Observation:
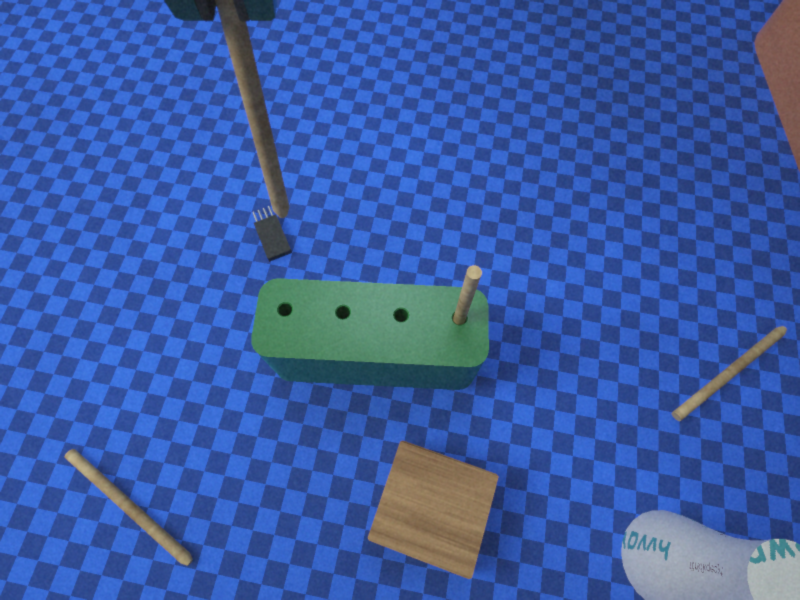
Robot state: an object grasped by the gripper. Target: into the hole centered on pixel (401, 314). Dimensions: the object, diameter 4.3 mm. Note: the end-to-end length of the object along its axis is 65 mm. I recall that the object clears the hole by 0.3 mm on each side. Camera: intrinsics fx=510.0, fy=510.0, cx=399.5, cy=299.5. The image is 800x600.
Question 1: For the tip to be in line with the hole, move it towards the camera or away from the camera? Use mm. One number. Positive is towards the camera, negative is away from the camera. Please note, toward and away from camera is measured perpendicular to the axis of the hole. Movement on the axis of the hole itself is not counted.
+14.4

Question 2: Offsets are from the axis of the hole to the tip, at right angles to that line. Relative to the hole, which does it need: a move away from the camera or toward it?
toward

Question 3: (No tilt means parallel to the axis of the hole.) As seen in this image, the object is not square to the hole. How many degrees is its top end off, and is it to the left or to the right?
4 degrees, to the right

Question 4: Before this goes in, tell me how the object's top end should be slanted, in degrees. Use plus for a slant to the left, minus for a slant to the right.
+4°

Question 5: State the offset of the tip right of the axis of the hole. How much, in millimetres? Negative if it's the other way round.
-28.6

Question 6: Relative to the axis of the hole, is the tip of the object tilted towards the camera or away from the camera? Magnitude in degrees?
11 degrees towards
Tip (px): (282, 214)
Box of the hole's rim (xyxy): [394, 308, 408, 321]
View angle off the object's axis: 44 degrees
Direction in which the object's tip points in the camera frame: [-0.02, 0.54, 0.84]
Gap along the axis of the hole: 55.6 mm
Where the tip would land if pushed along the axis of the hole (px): (315, 295)
